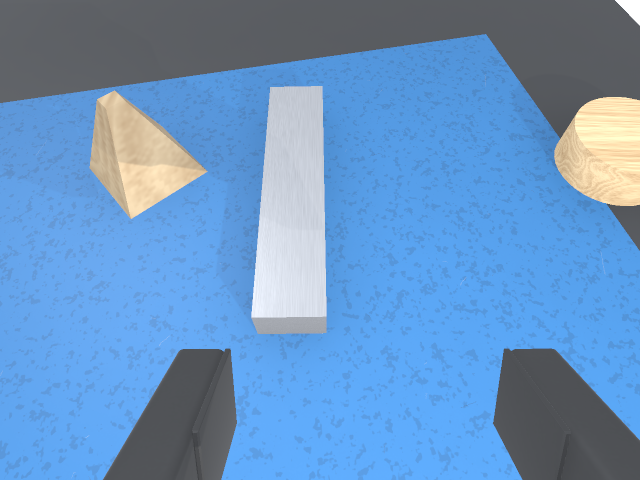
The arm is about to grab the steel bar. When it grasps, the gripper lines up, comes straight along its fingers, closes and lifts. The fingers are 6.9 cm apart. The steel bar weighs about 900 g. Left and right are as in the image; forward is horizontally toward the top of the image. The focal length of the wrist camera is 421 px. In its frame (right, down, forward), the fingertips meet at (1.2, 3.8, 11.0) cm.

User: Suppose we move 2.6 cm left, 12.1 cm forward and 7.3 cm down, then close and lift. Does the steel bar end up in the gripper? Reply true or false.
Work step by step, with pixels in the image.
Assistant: Open fingertips: (235, 194) and (358, 194)
Their height above the table: 1.3 cm
Way in: clear.
The fingers overlap it by 2.7 cm from their tips.
Width at the pads: 3.3 cm
Once gripped, the pads press on it head-on.
Weight: about 900 g
Center of mass: (294, 193)
The pads can hold that.
Answer: true

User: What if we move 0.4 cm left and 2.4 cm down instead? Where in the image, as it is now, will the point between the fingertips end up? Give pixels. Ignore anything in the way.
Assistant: (345, 404)

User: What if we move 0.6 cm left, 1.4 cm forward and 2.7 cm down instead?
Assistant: (337, 361)
